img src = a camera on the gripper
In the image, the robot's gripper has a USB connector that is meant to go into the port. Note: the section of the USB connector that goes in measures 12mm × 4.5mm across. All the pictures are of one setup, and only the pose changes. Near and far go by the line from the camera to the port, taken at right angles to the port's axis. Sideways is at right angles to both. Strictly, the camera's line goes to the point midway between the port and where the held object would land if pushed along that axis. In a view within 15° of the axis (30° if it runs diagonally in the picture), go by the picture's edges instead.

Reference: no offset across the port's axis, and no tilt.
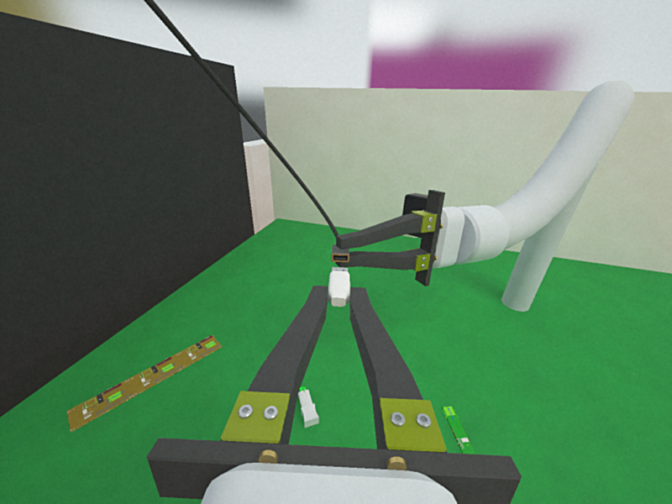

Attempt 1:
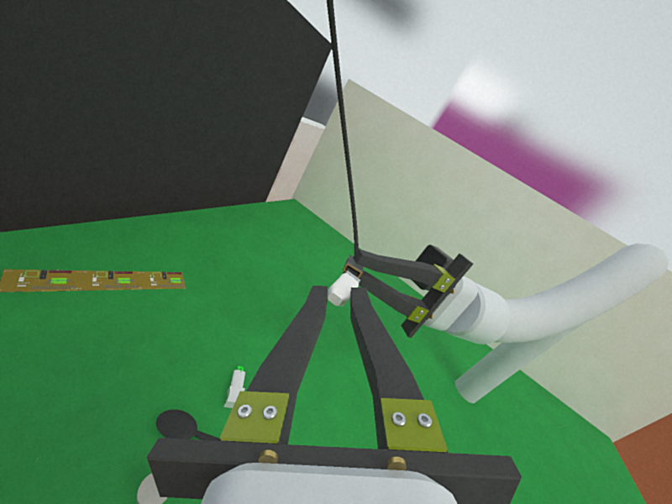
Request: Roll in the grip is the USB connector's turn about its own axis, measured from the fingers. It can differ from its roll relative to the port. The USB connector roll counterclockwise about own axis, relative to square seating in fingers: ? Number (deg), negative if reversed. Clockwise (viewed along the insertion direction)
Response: -31
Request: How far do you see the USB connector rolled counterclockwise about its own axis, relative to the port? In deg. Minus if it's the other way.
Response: -2
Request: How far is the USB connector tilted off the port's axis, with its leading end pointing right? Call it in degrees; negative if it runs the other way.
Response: 9
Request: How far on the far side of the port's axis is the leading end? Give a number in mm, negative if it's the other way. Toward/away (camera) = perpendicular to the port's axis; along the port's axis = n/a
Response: -0.9
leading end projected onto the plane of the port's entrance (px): [354, 270]

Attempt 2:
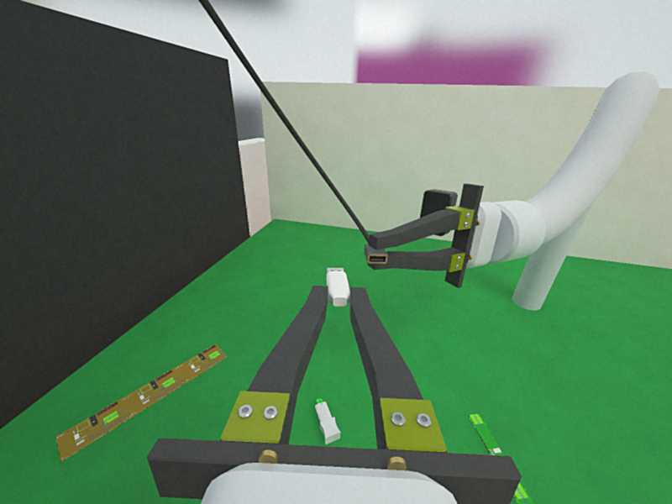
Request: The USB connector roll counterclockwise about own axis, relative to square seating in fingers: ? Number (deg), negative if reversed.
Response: 0
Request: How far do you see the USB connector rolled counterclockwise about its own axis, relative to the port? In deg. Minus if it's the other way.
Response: 0
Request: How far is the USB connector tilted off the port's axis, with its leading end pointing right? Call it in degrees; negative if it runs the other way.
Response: -3
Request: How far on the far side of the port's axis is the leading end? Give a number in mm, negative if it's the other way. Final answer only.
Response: 2.2
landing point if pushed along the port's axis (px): [335, 270]

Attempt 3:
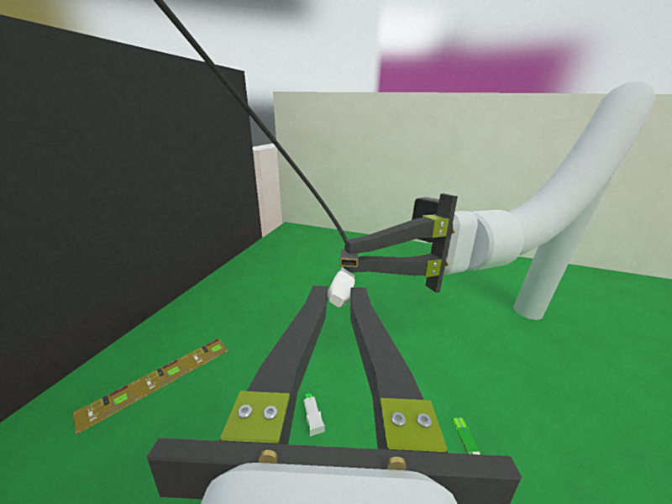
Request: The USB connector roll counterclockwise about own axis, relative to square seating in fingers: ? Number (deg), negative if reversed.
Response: -30
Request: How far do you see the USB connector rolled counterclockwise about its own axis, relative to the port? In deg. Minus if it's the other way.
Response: -29
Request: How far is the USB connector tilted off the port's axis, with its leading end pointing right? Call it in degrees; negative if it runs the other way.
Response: 7
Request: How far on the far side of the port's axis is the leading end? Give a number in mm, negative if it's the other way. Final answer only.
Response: 1.8
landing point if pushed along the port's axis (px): [347, 264]

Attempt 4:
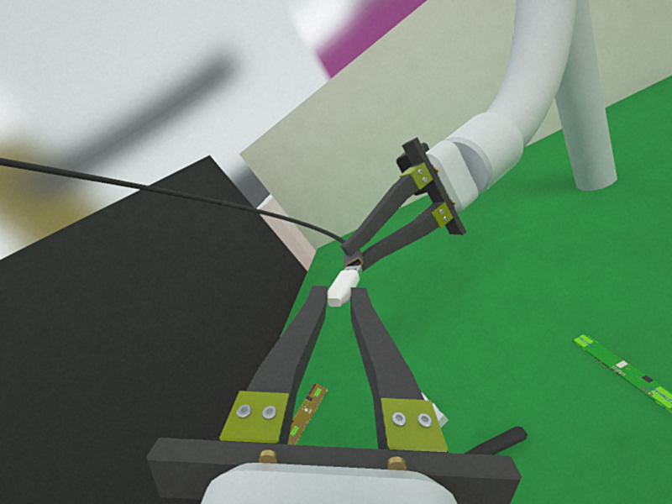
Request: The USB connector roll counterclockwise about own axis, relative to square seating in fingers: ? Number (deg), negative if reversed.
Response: 16
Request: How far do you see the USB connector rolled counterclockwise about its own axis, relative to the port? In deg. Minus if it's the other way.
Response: -20
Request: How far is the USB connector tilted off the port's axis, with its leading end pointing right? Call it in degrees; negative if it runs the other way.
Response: 17
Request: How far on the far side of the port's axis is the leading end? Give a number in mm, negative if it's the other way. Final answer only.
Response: -2.5
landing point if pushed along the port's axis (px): [353, 261]

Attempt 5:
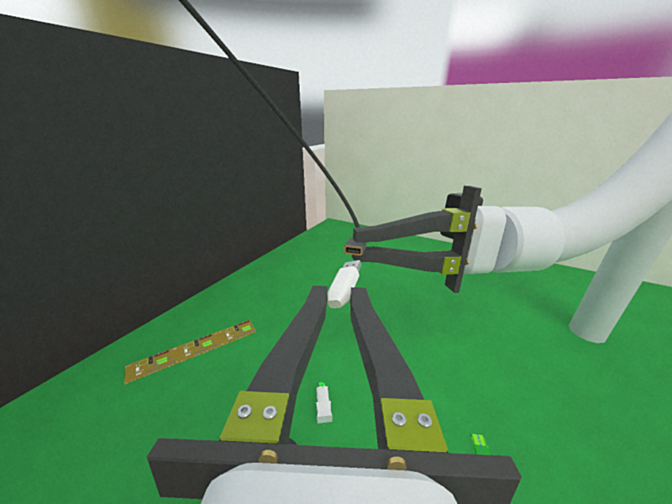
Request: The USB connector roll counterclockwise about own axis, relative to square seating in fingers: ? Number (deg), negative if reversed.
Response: 23
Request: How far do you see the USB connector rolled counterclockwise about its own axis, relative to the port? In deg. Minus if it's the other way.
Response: 21
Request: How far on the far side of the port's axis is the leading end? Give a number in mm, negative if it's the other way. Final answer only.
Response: 0.5
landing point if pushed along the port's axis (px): [358, 254]

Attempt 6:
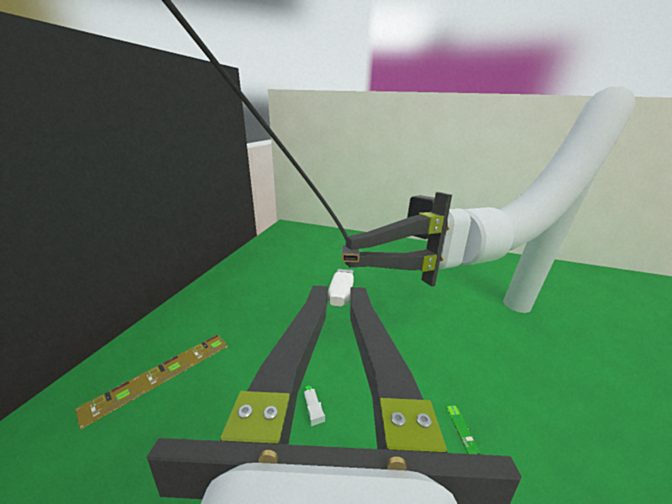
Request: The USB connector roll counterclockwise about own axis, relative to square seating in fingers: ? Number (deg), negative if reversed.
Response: 0
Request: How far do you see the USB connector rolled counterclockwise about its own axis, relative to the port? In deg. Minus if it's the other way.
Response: 0
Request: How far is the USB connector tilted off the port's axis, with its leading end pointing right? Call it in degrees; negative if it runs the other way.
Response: 7
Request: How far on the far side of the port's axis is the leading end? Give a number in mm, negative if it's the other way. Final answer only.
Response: -0.5
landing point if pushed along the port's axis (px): [345, 257]
